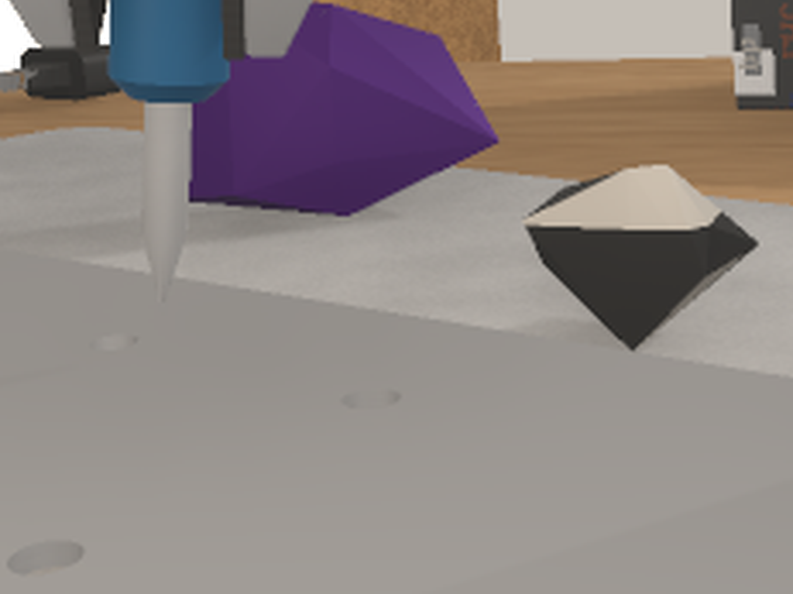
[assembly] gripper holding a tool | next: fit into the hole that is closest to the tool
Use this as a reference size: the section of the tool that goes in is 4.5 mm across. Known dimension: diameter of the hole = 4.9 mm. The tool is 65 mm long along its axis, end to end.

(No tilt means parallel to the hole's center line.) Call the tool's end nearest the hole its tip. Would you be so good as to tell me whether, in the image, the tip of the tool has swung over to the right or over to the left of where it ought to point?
It has swung 7° over to the left.
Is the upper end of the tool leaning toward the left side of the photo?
No
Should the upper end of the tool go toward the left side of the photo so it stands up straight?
Yes
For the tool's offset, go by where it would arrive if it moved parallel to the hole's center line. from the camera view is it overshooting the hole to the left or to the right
to the right
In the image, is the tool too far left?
No
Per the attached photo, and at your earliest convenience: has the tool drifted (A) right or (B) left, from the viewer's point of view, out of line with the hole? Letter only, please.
A
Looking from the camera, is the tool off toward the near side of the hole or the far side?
Near side
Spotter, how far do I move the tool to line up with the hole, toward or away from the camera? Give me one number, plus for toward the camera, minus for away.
-4.4 mm
